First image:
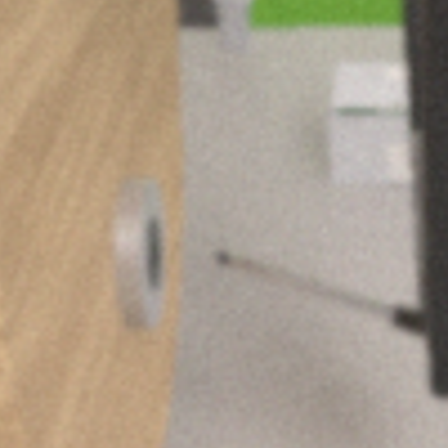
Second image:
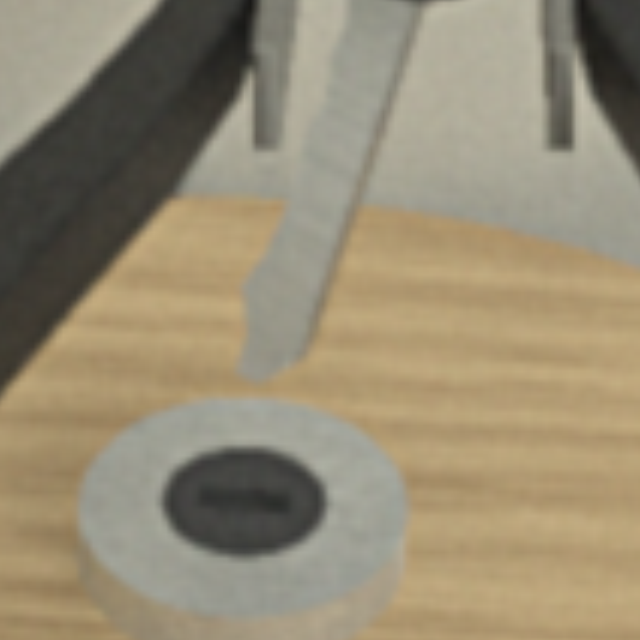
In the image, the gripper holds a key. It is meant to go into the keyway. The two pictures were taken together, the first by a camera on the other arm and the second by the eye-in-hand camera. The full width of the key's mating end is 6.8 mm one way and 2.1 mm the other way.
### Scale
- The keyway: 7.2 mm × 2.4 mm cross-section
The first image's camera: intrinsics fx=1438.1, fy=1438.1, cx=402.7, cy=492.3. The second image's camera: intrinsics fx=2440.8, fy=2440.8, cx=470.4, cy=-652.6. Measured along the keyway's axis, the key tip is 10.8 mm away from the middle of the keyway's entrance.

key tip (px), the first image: (218, 255)
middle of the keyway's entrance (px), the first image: (153, 254)
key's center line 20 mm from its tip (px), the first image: (330, 292)
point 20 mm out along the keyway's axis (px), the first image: (273, 256)
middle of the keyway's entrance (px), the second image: (244, 500)
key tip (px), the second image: (253, 374)
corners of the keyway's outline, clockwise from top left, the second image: (200, 486), (292, 493), (290, 514), (196, 507)
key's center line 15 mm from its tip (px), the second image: (315, 188)
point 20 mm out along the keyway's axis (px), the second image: (260, 267)
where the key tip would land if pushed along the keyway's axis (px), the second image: (244, 499)
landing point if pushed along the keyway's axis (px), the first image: (153, 254)
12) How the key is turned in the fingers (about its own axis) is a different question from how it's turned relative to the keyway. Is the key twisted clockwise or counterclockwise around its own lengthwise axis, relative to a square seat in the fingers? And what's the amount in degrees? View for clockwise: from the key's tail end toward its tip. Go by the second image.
25 degrees clockwise
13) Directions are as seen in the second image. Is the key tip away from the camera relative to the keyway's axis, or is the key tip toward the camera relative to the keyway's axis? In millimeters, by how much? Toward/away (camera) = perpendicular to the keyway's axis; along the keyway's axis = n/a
0.1 mm away
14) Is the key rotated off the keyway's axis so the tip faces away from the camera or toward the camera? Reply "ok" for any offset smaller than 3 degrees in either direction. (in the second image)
toward
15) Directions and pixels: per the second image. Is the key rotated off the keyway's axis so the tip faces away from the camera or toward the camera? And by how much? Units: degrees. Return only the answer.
11 degrees toward
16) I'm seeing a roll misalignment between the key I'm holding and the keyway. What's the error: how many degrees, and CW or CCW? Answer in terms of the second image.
27° CW
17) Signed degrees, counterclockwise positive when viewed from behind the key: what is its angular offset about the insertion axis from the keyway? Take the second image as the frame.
-27
